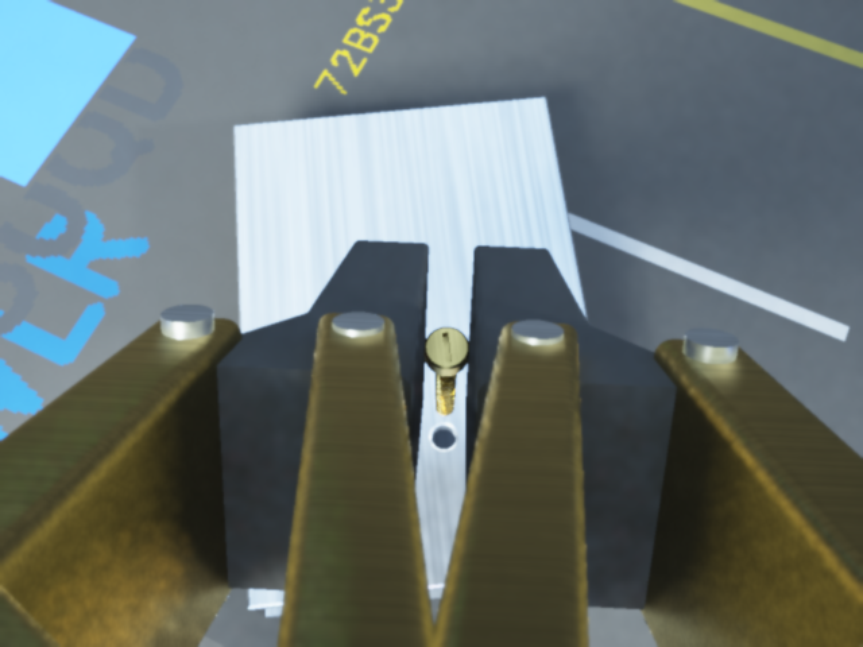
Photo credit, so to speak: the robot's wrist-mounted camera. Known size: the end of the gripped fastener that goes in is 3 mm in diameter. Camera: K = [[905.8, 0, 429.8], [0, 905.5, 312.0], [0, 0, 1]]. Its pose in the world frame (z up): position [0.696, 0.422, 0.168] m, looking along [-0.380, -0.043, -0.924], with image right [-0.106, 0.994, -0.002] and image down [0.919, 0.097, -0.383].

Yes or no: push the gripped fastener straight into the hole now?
Yes. It's lined up and straight, so guide it straight in.
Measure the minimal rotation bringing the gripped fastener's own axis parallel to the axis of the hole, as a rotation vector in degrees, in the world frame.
[0, 0, 0]
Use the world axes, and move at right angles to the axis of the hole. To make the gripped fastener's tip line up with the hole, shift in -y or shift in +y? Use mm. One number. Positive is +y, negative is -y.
0.1
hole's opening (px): (443, 436)
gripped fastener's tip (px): (444, 407)
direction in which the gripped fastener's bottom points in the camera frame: [0.01, 0.38, 0.93]
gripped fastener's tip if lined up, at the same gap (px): (445, 409)
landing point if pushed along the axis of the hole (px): (443, 434)
